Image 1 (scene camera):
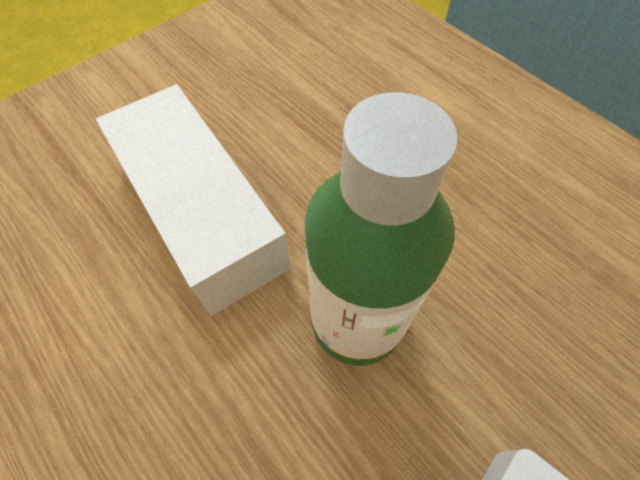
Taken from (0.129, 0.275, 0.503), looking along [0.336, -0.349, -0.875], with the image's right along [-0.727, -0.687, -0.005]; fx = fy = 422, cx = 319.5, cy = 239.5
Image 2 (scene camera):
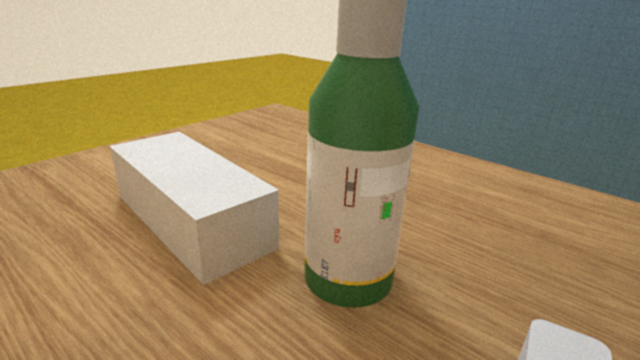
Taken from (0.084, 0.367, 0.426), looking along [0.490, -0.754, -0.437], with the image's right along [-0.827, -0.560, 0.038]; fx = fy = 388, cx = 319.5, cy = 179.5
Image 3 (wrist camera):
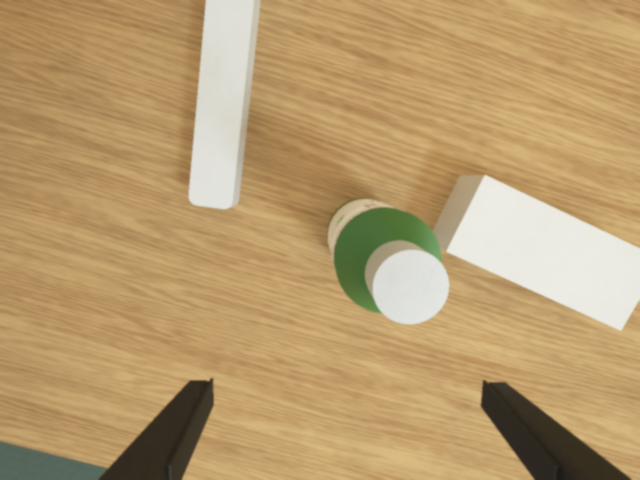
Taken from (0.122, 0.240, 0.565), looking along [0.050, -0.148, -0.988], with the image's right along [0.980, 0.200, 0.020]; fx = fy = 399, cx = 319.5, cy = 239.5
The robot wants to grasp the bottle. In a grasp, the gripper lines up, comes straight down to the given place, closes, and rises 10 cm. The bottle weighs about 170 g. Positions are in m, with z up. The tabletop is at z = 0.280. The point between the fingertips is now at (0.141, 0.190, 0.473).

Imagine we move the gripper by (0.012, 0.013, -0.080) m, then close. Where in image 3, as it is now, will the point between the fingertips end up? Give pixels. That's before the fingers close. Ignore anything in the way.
(365, 273)

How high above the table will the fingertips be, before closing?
0.113 m

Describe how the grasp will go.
It's held firmly, and lifts cleanly.

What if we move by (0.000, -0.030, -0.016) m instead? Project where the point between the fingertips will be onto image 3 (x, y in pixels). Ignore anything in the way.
(323, 454)

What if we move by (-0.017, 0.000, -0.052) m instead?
(293, 311)

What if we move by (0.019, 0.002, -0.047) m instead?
(388, 328)

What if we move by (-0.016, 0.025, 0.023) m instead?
(304, 317)

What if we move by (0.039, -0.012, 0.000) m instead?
(486, 461)

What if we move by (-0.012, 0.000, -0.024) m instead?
(302, 344)

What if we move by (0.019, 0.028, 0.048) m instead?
(584, 414)
